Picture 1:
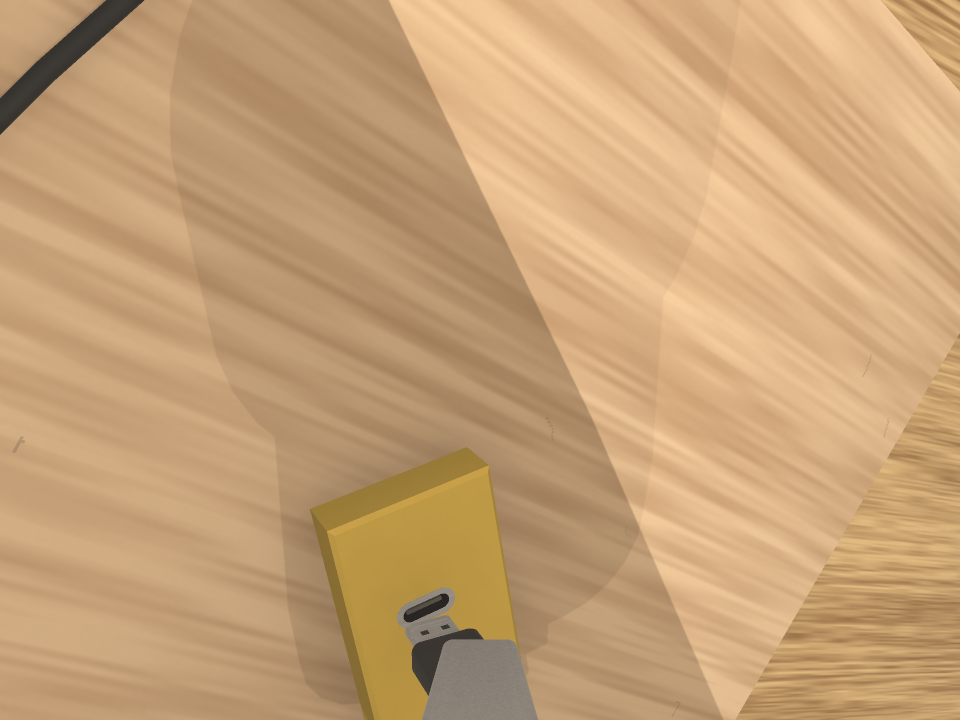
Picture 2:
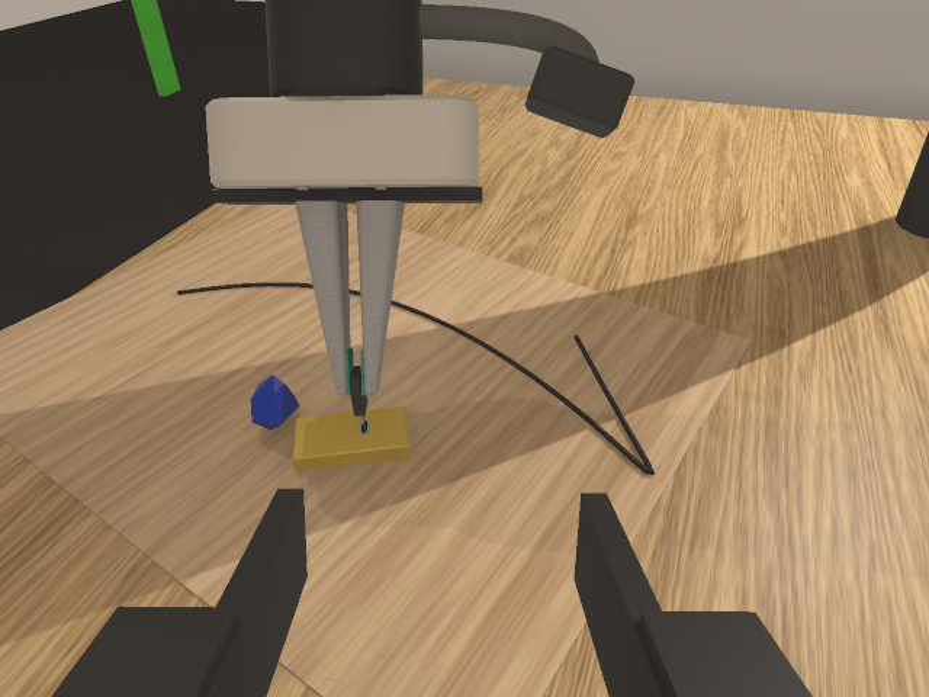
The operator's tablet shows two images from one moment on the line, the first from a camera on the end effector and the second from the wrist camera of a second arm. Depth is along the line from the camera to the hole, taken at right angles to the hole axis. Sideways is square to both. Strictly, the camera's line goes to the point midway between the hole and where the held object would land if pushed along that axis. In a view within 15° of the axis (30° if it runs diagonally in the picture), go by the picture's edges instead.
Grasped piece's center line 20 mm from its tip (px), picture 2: (357, 388)
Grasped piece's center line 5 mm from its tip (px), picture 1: (439, 641)
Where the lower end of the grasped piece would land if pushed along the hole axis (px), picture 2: (363, 425)
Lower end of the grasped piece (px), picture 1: (427, 625)
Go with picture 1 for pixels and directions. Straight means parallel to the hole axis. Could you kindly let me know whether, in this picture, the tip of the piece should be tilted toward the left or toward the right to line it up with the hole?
The tip should be tilted toward the left.
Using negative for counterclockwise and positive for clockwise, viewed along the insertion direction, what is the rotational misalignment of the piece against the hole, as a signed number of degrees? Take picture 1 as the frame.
+9°
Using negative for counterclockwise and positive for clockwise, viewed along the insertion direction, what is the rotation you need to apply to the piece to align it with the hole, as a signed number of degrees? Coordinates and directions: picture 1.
-9°
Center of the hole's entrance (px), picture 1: (426, 607)
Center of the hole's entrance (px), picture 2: (364, 427)
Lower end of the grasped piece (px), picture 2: (362, 419)
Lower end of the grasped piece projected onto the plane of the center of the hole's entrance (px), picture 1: (418, 613)
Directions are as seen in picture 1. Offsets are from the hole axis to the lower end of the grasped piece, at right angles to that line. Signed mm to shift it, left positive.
-2 mm
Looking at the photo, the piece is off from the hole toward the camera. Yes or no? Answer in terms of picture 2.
No
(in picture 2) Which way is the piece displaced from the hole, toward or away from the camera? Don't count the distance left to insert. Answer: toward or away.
away
